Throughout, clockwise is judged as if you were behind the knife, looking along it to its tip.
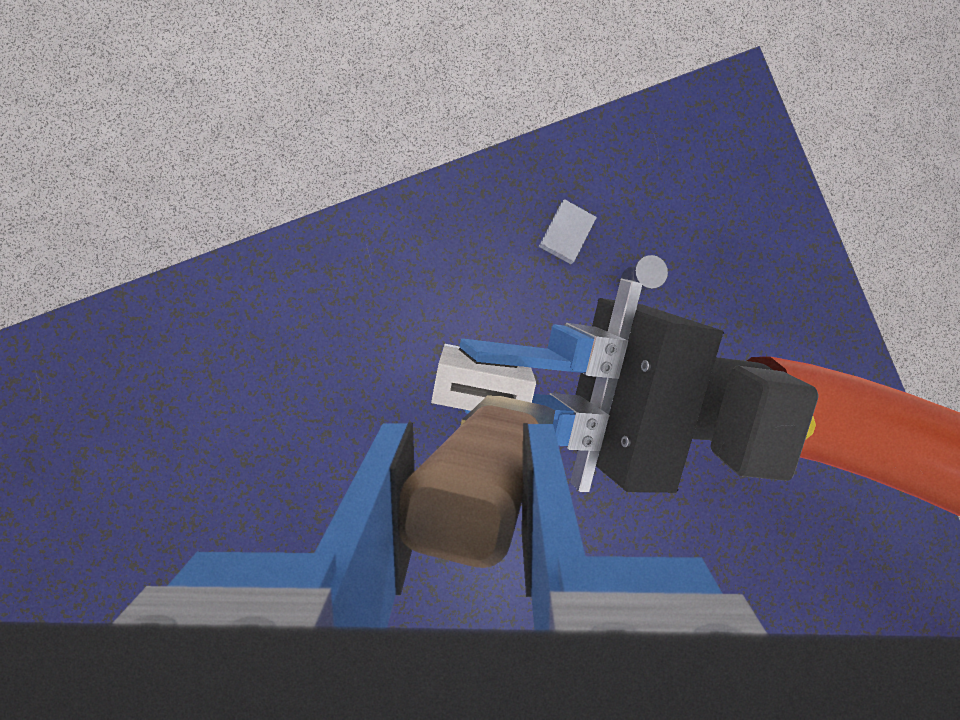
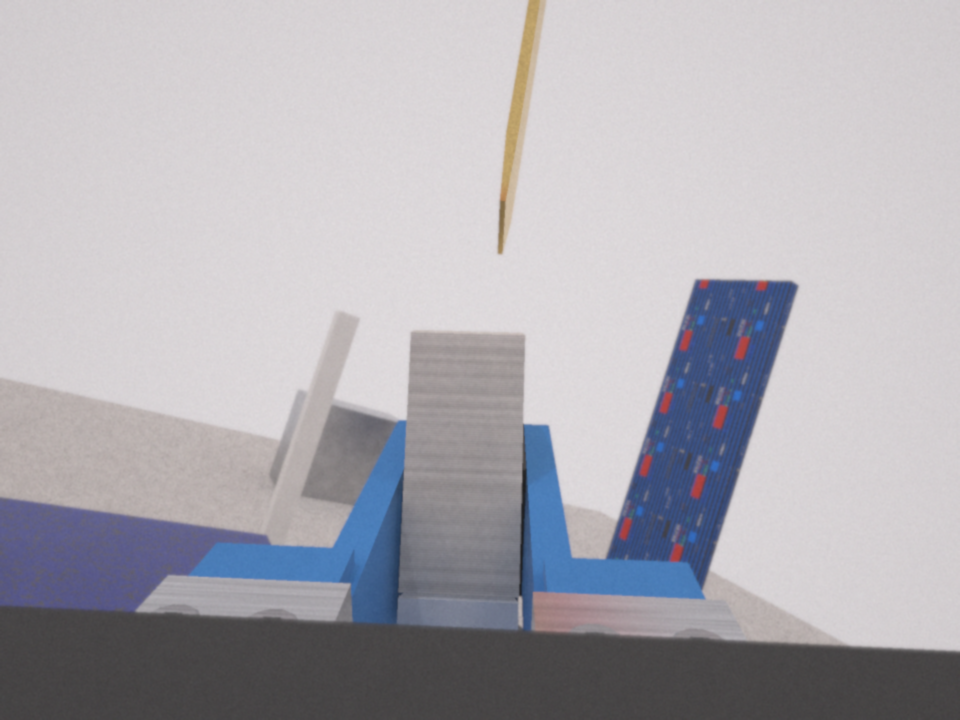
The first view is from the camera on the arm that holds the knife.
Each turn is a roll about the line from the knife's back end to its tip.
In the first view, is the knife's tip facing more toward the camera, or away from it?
Away
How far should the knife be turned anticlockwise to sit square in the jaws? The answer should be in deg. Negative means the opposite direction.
11
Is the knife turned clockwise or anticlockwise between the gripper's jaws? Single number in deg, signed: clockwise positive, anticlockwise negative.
11
